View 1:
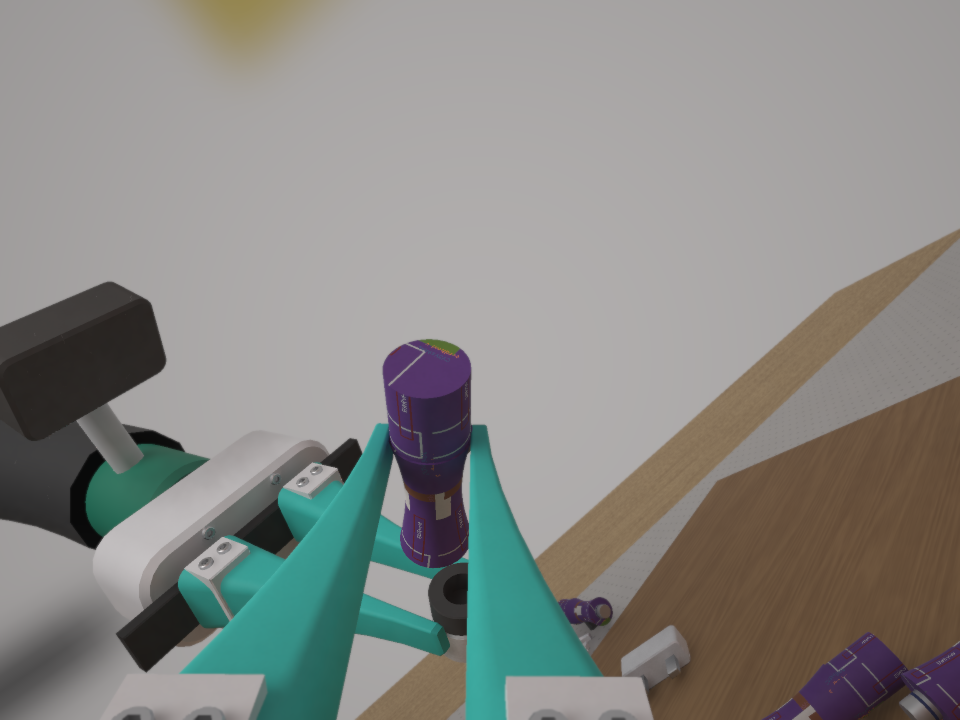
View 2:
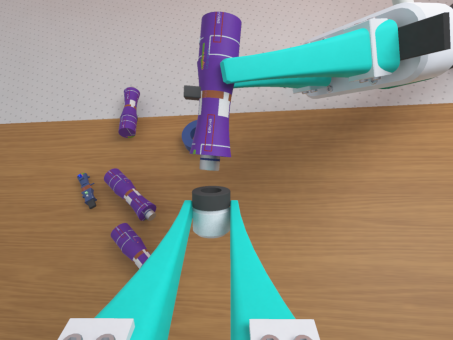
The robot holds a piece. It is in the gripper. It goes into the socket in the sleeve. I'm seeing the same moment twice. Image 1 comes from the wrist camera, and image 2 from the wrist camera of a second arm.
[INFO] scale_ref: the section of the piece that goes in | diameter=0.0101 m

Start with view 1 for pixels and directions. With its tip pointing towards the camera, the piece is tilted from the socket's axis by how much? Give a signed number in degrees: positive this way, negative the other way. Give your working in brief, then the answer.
If it were straight, the piece would be seen about 42° from end-on
It's seen about 32° from end-on
Its tail end leans 42 - 32 = 10° closer to the camera, so its tip points farther from the camera
=> -10
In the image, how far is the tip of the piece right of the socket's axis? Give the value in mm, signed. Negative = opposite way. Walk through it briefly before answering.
Tip at [436, 549], socket at [461, 588]
Gap along the axis ≈ 12.8 mm
Pushed straight in, it lands at [441, 577]
Its miss has a component of 18.6 px left
Scale that way ≈ 3.23 px/mm
Offset = 18.6 / 3.23 = 5.8 mm
=> -5.8
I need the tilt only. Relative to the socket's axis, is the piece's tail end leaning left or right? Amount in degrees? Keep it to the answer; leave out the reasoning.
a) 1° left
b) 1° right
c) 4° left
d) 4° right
d
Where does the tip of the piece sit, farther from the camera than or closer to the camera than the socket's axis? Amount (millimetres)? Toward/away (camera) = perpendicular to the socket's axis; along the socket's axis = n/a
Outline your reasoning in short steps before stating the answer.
View 1: tip at [436, 549], socket at [461, 588]
View 2: tip at [209, 169], socket at [211, 190]
Let g be the gap along the axis, d the offset away from view 1's camera, and s the offset to the right in view 1
s ≈ -5.8 mm
In view 1 it looks 12.2 mm out along the axis: 0.62 g + 0.78 d + 0.02 s = 12.2
In view 2 it looks 10.3 mm out along the axis: 0.97 g - 0.16 d + 0.2 s = 10.3
Solving: g = 12.7 mm, d = 5.7 mm
=> 5.7 mm farther
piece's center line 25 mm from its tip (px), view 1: [433, 499]
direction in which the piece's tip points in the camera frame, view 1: [-0.02, 0.75, 0.66]
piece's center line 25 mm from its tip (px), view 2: [213, 120]
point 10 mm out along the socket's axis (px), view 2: [210, 172]
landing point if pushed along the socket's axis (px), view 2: [209, 194]
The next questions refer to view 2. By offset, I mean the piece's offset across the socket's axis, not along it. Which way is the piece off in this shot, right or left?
It's off to the left.
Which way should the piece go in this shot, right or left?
It should go right.
